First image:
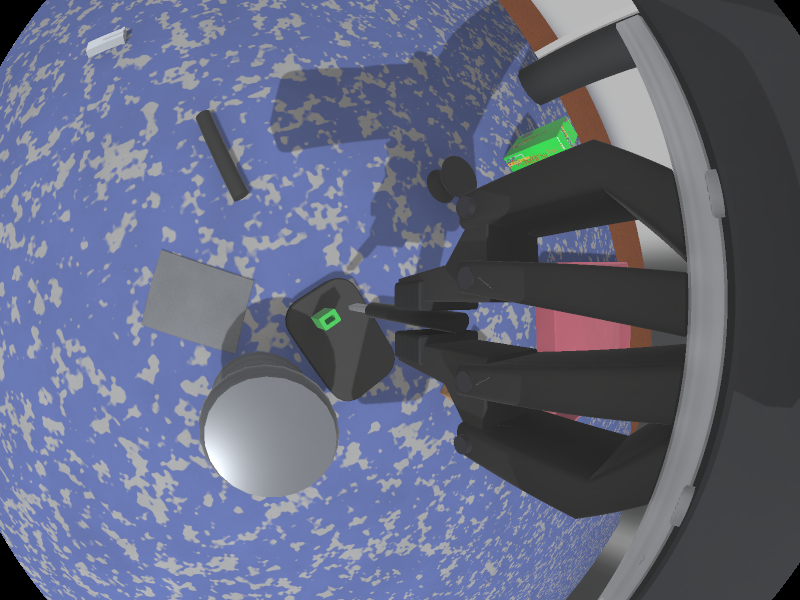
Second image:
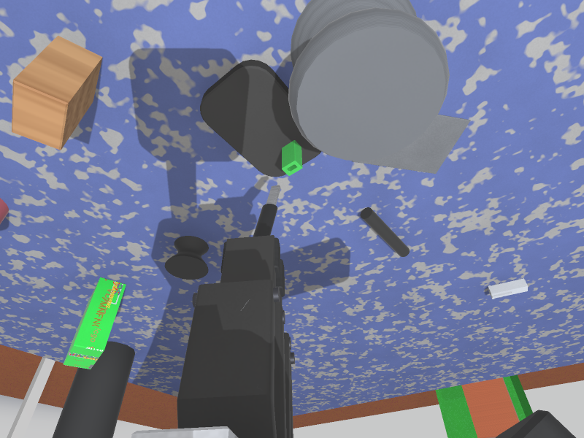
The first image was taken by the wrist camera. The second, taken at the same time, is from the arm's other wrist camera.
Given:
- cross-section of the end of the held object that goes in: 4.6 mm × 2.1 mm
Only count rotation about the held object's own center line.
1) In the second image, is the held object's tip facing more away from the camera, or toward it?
away
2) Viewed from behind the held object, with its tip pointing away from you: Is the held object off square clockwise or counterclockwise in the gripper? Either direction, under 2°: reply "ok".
counterclockwise
